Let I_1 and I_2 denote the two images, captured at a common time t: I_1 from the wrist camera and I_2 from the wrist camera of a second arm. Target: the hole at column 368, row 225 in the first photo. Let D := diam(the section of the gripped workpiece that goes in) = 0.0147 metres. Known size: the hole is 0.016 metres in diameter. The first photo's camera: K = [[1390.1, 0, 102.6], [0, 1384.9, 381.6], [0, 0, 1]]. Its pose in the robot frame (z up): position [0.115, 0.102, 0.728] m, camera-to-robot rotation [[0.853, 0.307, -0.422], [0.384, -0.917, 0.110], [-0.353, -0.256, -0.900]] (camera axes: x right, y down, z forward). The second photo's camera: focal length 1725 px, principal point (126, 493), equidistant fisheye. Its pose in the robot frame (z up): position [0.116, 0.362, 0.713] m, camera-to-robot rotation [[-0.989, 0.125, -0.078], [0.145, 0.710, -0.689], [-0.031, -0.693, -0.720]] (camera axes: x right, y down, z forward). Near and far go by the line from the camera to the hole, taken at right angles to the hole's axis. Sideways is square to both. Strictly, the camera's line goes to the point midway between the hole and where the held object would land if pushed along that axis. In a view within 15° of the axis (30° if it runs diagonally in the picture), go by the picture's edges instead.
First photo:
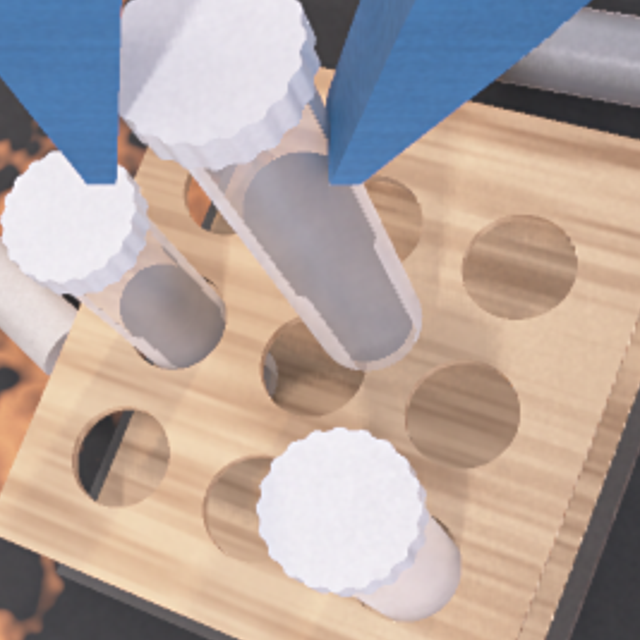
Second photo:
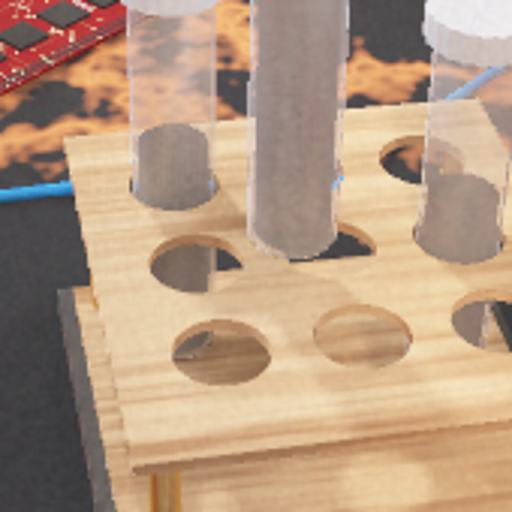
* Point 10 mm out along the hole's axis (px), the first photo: (356, 200)
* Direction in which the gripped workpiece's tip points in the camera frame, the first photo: [0.35, 0.26, 0.90]
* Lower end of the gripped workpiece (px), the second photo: (291, 234)
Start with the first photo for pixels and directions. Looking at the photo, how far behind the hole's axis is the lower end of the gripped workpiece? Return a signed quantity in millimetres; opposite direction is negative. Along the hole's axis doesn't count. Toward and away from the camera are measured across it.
-17
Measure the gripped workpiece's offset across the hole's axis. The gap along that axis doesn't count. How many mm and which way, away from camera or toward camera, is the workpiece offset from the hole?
17 mm toward the camera.
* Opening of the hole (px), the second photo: (362, 335)
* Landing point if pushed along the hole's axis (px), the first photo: (381, 340)
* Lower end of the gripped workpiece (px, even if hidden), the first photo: (370, 322)
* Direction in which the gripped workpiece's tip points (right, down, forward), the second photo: [0.03, 0.69, 0.72]
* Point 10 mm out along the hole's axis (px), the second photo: (366, 287)
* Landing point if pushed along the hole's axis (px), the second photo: (290, 277)
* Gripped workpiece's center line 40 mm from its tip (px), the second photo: (299, 22)
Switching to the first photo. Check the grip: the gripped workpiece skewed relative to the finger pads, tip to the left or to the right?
Right
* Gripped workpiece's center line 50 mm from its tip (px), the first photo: (286, 186)
